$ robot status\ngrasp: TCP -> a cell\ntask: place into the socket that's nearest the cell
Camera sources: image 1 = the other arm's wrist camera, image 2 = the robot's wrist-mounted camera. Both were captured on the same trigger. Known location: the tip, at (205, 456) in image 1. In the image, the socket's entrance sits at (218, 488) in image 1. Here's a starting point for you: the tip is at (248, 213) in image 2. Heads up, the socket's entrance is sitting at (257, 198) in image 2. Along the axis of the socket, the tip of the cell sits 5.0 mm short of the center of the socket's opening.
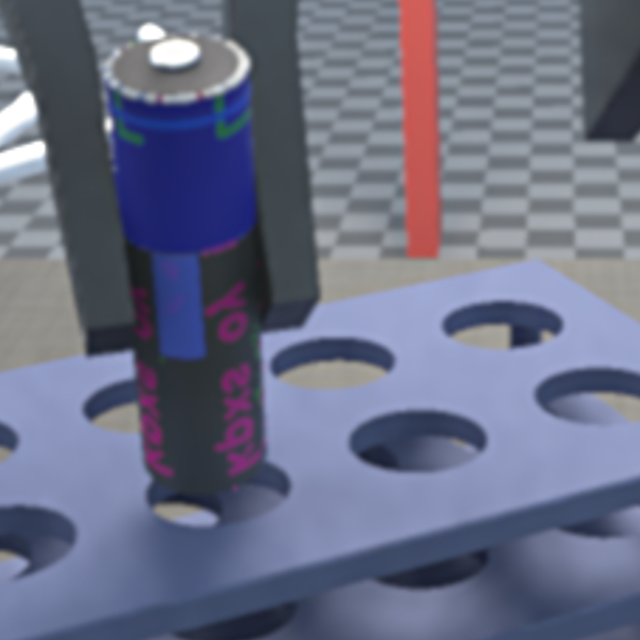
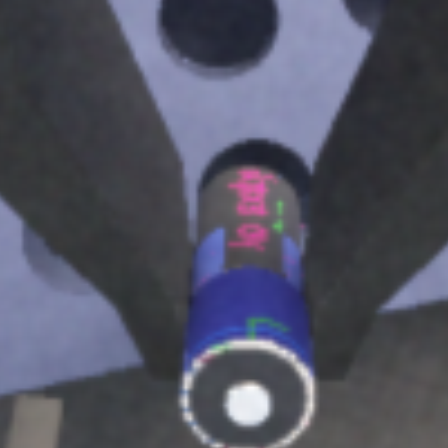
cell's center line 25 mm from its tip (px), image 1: (191, 273)
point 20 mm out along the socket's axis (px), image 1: (206, 330)
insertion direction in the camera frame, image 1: [0.04, 0.93, 0.36]
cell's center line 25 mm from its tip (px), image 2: (248, 294)
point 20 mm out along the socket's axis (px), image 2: (261, 227)
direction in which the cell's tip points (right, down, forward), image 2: [-0.02, -0.56, 0.83]
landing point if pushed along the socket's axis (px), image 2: (247, 206)
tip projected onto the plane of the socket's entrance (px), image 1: (208, 495)
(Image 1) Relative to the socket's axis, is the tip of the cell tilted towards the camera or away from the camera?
away
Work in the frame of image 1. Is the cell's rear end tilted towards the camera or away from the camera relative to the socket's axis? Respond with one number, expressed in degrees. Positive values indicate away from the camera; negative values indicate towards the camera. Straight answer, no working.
-12
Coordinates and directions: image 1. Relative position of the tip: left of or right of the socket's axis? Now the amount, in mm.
1.2 mm left
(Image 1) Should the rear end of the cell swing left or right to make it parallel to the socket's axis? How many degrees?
0 deg
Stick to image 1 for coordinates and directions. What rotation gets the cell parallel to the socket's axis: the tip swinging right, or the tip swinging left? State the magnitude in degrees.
0 deg
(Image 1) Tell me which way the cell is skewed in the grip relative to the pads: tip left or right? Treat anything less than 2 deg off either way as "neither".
neither
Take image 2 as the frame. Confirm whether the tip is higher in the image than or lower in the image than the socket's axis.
lower
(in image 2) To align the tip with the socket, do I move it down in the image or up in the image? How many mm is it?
1.1 mm up
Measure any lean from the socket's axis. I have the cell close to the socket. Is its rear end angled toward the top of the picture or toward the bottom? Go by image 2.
Bottom
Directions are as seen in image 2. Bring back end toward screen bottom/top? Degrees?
Toward screen top, 12°
